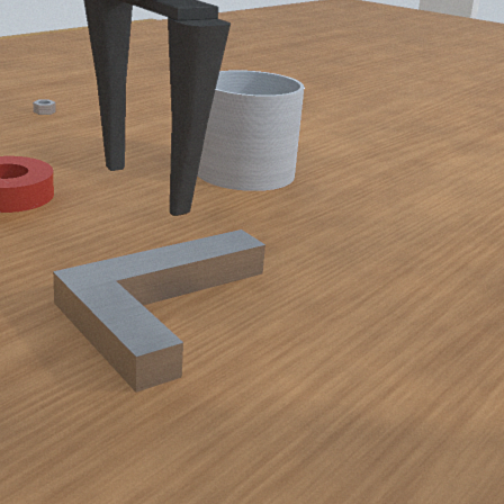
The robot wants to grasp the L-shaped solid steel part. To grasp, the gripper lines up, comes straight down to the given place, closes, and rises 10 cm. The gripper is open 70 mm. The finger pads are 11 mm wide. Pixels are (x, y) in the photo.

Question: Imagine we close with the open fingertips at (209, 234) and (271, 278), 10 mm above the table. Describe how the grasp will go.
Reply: It swings in the fingers, since they grip too far from its center of mass.
